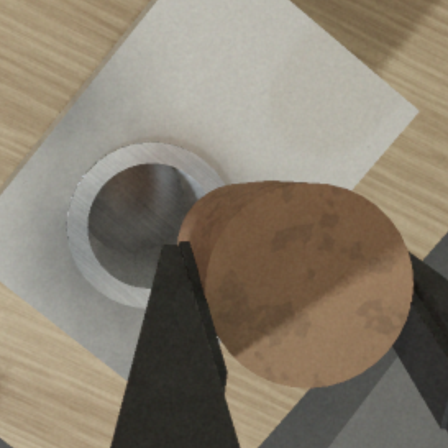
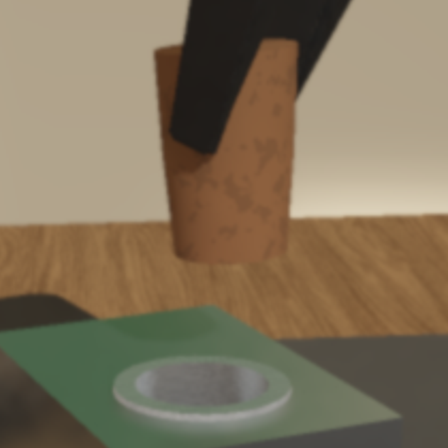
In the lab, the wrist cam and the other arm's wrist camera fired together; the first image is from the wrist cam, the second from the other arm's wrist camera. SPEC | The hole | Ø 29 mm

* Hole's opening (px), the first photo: (150, 226)
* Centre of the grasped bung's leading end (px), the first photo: (240, 245)
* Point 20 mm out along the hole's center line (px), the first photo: (162, 242)
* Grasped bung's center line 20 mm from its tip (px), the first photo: (267, 261)
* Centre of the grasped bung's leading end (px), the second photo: (230, 250)
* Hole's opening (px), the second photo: (201, 383)
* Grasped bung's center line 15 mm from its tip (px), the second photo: (228, 182)
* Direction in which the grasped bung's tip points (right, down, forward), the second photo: [0.06, 0.94, 0.35]
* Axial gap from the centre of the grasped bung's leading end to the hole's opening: 26.0 mm
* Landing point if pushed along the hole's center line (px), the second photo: (228, 364)
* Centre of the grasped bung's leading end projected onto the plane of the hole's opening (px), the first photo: (214, 225)
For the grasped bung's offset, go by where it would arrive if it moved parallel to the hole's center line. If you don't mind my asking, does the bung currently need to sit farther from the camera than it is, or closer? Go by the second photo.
closer
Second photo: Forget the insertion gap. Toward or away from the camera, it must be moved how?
Toward the camera
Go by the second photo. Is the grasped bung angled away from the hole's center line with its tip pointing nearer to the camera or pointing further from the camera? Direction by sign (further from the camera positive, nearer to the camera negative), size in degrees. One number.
-1
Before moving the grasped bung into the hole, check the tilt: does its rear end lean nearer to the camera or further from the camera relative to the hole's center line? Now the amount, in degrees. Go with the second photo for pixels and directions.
Further, 1 degree
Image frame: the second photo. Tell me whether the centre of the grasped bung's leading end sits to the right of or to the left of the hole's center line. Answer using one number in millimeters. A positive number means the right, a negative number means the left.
5.9
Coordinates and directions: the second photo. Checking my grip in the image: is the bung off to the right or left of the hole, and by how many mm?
Right, 5.9 mm
